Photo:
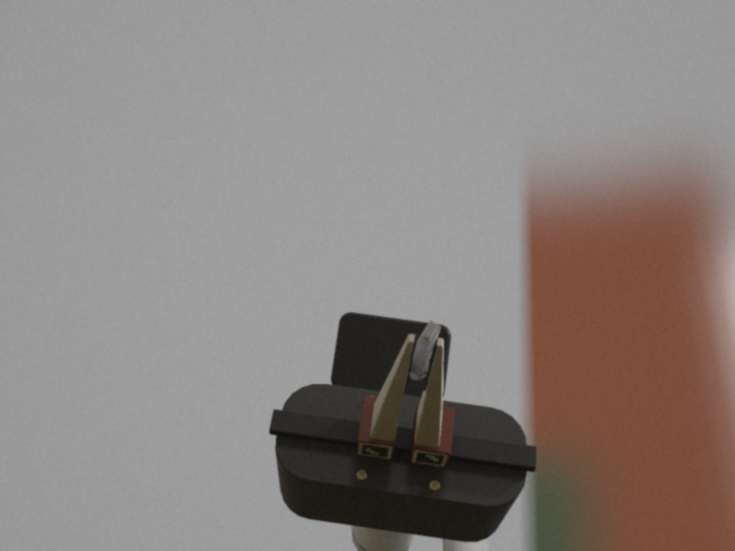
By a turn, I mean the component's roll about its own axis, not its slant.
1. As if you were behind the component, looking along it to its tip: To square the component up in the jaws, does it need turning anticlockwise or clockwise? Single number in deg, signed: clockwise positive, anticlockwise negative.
24
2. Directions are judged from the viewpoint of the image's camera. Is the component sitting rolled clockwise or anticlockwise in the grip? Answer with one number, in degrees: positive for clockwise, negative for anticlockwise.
24
